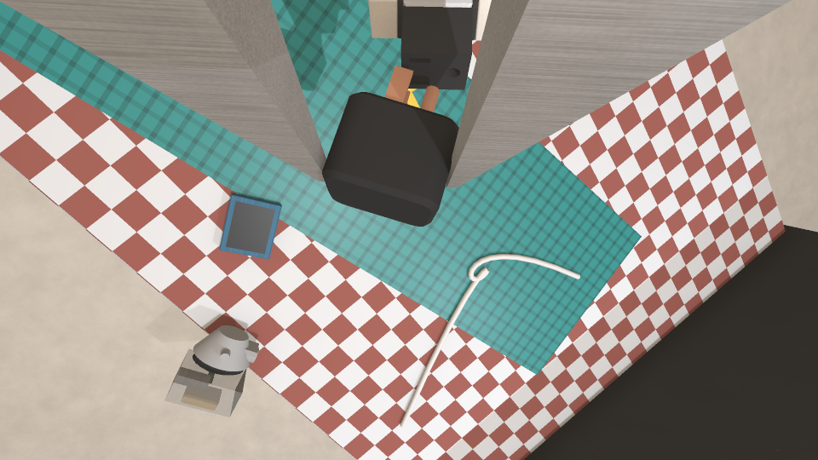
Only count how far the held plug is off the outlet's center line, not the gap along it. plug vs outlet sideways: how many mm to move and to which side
5.9 mm, right

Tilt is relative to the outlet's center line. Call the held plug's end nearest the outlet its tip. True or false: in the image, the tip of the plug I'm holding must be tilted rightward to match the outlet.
False

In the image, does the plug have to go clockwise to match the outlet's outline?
No.

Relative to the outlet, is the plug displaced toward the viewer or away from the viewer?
Away from the viewer

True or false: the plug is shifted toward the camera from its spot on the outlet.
False

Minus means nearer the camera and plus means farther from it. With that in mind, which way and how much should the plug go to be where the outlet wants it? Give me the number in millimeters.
-3.7 mm
